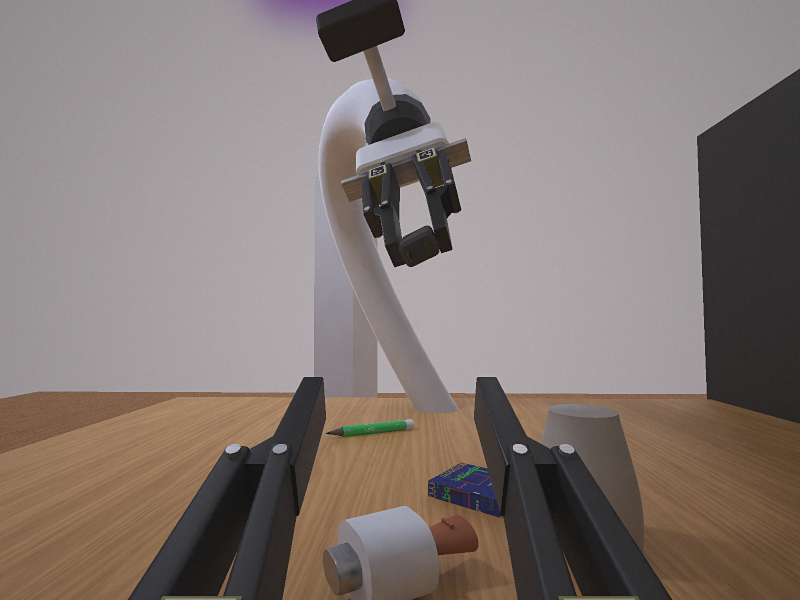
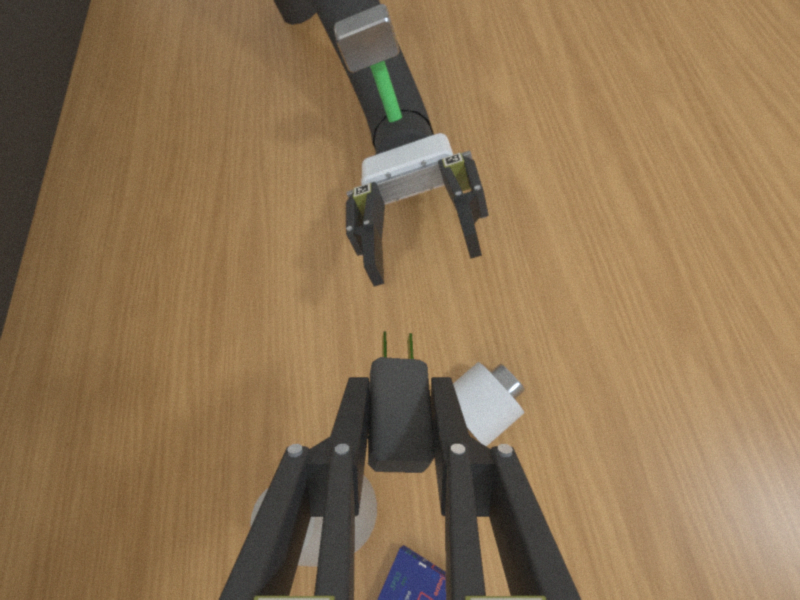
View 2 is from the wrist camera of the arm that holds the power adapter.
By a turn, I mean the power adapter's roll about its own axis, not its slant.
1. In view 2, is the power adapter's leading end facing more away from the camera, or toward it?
away
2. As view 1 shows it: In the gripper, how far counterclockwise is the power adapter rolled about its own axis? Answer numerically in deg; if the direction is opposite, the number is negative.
9
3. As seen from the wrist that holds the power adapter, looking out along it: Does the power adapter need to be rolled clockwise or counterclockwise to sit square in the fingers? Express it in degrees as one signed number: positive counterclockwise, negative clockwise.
9
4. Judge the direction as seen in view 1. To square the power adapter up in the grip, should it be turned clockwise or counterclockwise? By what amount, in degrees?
9 deg clockwise
